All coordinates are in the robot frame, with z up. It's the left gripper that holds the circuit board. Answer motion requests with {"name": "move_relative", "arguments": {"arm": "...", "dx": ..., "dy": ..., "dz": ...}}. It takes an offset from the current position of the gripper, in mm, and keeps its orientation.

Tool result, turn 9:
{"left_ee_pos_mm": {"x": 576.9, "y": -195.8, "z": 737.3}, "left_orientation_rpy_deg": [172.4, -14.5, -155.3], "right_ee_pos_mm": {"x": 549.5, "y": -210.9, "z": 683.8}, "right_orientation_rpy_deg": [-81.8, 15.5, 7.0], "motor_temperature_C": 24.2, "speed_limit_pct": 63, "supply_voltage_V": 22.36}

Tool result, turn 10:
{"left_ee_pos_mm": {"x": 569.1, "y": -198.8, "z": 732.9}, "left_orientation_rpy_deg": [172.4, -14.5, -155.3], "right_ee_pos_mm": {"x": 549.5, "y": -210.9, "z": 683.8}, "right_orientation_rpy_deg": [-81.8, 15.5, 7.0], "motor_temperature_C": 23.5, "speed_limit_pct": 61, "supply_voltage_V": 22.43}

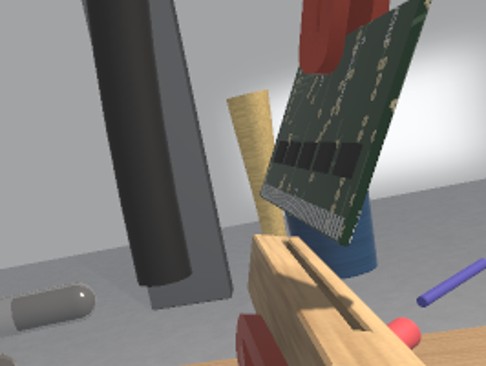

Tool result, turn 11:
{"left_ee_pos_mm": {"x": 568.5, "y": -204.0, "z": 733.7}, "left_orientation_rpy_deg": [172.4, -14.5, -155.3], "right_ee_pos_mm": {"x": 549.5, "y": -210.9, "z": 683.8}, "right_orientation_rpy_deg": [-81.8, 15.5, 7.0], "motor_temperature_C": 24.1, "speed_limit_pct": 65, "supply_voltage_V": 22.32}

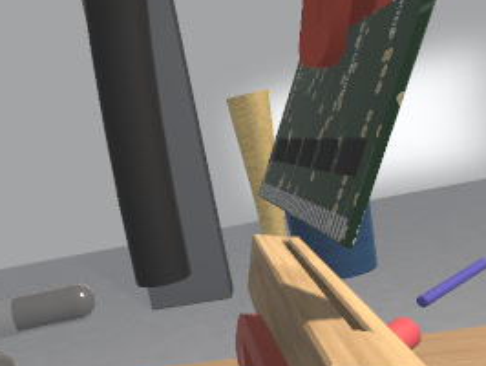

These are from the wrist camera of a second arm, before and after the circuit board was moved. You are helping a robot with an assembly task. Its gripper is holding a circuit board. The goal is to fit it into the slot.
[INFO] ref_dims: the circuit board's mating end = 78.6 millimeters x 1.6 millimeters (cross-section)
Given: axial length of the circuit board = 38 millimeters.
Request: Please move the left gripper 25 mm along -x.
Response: {"name": "move_relative", "arguments": {"arm": "left", "dx": -25.0, "dy": 0.0, "dz": 0.0}}
